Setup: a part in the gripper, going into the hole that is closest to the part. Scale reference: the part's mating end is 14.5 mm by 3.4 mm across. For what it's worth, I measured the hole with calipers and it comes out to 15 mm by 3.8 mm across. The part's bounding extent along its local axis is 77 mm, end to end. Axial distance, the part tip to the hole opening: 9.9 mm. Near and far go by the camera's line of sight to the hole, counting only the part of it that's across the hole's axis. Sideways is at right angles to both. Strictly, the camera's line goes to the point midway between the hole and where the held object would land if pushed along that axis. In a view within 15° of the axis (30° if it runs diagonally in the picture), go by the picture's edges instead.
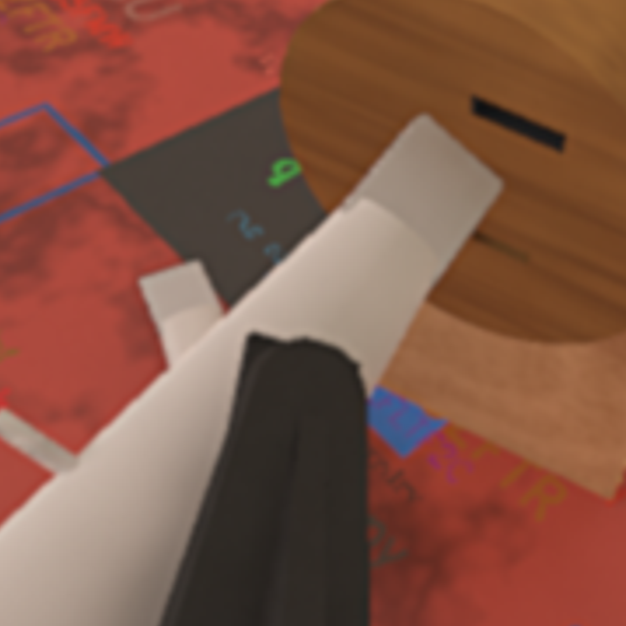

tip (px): (459, 153)
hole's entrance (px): (517, 124)
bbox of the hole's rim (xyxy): [469, 93, 567, 154]
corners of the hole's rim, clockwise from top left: (471, 93), (567, 134), (563, 154), (469, 113)
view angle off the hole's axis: 47°
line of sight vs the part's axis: 57°
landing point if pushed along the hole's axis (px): (494, 112)
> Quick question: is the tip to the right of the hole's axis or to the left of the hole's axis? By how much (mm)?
4 mm left
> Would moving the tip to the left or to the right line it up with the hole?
right
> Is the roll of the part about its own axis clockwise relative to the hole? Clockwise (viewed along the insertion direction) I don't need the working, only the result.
yes
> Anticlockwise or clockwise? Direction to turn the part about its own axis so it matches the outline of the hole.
anticlockwise
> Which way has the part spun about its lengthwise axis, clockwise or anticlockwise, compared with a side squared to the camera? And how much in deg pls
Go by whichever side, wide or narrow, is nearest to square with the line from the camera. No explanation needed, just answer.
7° clockwise
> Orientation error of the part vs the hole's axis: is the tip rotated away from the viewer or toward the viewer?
toward
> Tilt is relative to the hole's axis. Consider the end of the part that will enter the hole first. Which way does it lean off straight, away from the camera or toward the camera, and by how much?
Toward the camera, 7°
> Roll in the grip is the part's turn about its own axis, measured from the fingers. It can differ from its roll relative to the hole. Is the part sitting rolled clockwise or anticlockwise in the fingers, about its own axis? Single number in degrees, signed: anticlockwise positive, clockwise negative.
10
